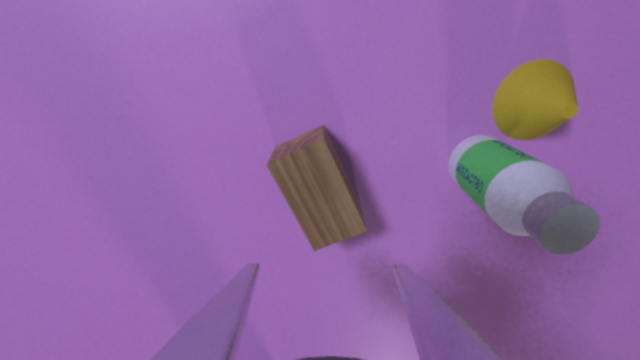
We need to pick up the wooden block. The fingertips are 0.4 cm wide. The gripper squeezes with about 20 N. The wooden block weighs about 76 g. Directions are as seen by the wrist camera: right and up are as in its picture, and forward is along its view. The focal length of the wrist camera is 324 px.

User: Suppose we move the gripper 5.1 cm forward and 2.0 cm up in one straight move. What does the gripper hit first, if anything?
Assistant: Nothing
